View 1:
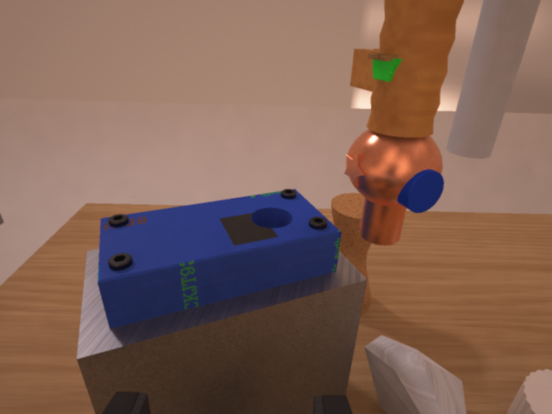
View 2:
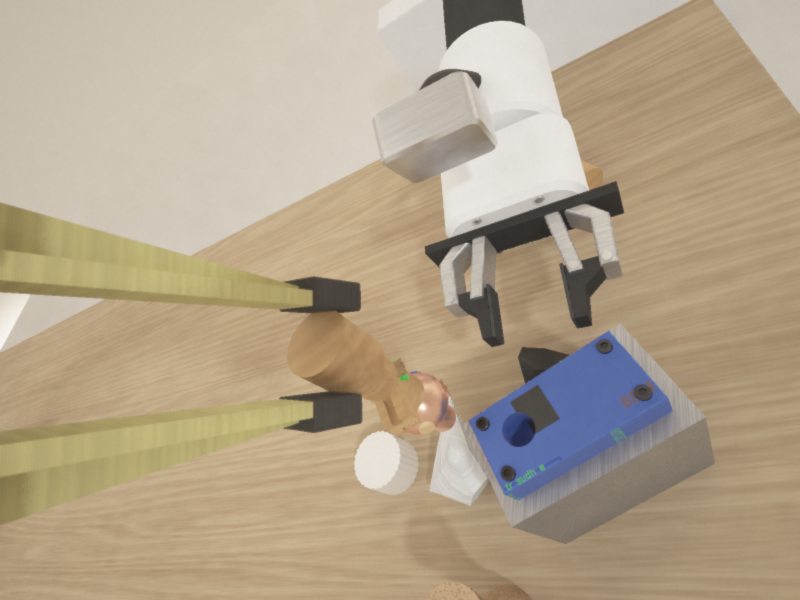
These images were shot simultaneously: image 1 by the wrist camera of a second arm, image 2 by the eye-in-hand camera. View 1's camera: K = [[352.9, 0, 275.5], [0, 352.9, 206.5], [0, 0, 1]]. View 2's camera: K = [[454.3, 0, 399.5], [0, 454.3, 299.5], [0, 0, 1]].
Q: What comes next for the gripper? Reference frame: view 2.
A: Move the gripped component 33 mm right and 10 mm down in the image. Then slide it straight in.

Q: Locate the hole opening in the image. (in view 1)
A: [271, 217]

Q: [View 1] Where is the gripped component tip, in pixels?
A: [379, 235]

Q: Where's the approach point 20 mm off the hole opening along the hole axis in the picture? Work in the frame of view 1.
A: [273, 160]

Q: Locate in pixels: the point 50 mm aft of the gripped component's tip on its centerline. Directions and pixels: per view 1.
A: [412, 58]

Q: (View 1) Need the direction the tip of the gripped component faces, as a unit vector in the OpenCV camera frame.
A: [-0.03, 0.89, 0.46]

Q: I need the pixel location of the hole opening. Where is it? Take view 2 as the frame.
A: [518, 429]

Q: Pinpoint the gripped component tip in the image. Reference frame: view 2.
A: [444, 418]

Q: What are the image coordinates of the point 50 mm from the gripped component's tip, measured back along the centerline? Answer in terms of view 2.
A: [381, 381]

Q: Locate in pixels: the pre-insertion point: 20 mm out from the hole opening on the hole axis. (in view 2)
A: [499, 415]

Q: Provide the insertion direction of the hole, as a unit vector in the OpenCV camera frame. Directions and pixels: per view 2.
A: [0.53, 0.47, 0.71]

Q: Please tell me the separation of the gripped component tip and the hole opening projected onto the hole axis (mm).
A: 0 mm

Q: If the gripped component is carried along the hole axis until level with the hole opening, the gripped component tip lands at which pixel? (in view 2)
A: [444, 418]

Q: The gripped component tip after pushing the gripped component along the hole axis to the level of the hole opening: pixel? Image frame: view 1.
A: [379, 235]
